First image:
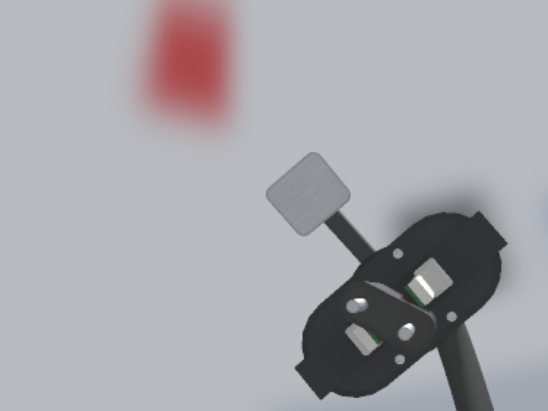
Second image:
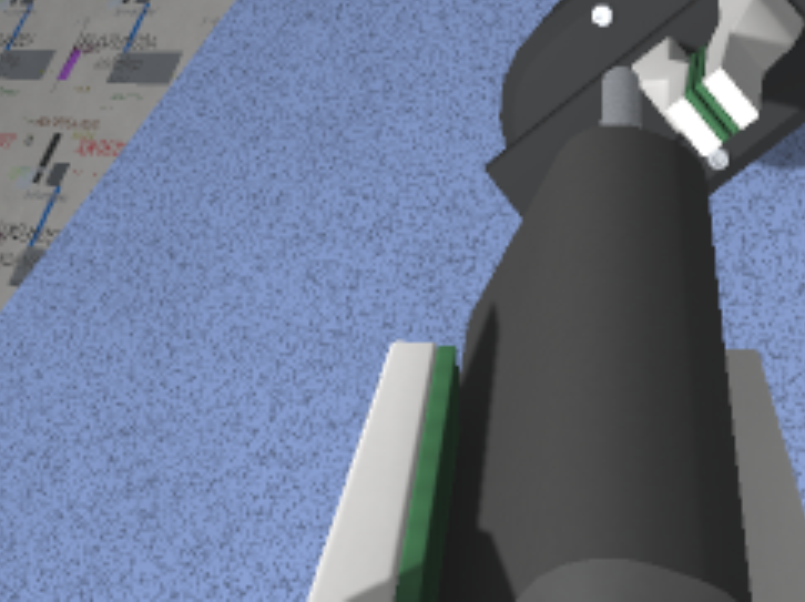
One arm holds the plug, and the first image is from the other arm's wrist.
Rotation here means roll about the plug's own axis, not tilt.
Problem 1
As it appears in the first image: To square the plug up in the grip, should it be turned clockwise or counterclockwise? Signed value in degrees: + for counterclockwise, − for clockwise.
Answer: -22.8

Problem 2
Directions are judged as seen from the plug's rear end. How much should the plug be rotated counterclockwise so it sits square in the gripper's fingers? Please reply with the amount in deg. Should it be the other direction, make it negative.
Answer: 22.8

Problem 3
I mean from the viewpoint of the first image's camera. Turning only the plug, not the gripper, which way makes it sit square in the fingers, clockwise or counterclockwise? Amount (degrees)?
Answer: 22.8° clockwise

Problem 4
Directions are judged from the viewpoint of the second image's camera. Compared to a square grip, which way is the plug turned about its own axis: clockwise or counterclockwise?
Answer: Clockwise
